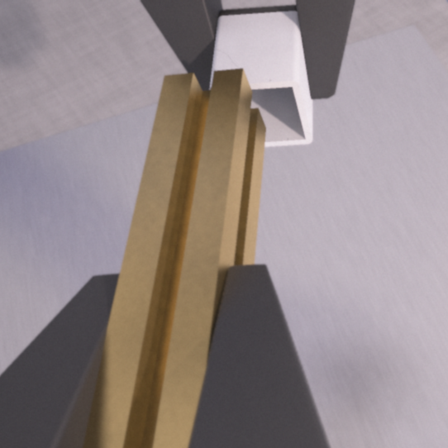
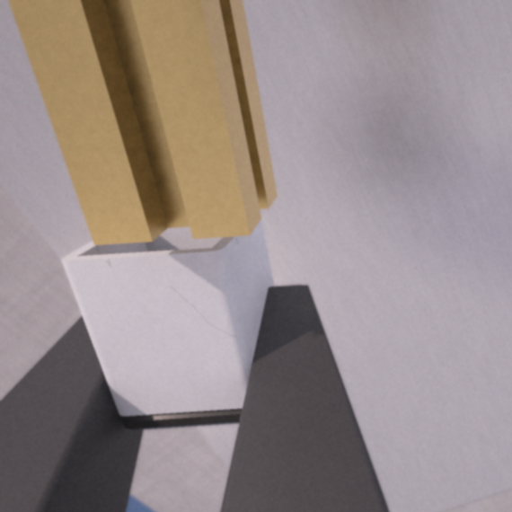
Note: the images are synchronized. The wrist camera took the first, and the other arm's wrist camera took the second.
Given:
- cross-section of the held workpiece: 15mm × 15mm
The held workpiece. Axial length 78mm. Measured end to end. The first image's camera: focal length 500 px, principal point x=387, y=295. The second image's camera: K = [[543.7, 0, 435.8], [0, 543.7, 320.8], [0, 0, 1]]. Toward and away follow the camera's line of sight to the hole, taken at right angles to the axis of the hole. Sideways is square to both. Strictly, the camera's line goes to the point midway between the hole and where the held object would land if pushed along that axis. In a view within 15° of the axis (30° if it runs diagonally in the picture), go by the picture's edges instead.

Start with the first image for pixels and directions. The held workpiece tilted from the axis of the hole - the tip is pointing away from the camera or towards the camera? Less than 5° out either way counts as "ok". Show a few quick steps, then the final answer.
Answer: Tip at x=218, y=103
50 mm back along its center line: x=183, y=335
If it were straight, that would be at x=192, y=339
The difference has a component of 3.1 px towards the camera
At about 2.21 px/mm, that's 3.1 / 2.21 = 1.4 mm
Its tail end leans asin(1.4 / 50) = 2° that way, so its tip points away from the camera
Answer: ok
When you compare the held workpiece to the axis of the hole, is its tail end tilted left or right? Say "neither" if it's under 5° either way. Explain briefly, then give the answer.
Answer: Tip at x=218, y=103
50 mm back along its center line: x=183, y=335
If it were straight, that would be at x=192, y=339
The difference has a component of 8.8 px left
At about 6.84 px/mm, that's 8.8 / 6.84 = 1.3 mm
Its tail end leans asin(1.3 / 50) = 1° that way, so its tip points right
Answer: neither
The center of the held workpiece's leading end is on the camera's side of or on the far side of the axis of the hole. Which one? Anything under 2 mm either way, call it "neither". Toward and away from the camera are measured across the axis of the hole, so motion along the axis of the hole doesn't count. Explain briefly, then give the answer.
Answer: The first image: tip at x=218, y=103, hole at x=264, y=117
The second image: tip at x=196, y=217, hole at x=171, y=232
Let g be the gap along the axis, d the offset away from the first image's camera, and s the offset to the right in the first image
s ≈ -9.3 mm
In the first image it looks -1.4 mm out along the axis: 0.72 g + 0.69 d + 0.04 s = -1.4
In the second image it looks 1.1 mm out along the axis: 0.97 g + 0.17 d + 0.17 s = 1.1
Solving: g = 3.7 mm, d = -5.4 mm
Answer: Camera's side
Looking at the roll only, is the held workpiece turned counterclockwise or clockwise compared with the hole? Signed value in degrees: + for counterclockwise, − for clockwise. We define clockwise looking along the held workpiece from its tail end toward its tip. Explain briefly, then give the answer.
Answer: Across its tip, its midline runs from x=181, y=106 to x=255, y=100
Matched to the hole, that would run from x=181, y=105 to x=255, y=101
So it's rolled about 2° counterclockwise
Answer: +2
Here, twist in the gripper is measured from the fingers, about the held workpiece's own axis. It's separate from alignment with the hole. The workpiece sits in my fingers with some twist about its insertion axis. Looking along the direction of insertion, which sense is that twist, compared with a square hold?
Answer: Counterclockwise
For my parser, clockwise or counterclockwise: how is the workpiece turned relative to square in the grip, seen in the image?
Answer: counterclockwise
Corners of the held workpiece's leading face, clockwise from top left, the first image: x=164, y=75, x=243, y=68, x=266, y=128, x=197, y=134
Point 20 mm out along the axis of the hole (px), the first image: x=260, y=192
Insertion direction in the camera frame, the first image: [-0.06, -0.91, 0.42]
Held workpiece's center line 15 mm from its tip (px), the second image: x=158, y=68
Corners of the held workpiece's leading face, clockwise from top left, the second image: x=94, y=245, x=153, y=203, x=277, y=196, x=249, y=235
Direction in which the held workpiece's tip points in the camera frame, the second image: [0.04, 0.88, 0.47]
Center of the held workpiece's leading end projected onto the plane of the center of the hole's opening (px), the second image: x=204, y=249
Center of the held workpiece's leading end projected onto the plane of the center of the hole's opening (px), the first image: x=220, y=90
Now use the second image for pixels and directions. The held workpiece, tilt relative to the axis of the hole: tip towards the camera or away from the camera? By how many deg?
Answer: Away, 2°
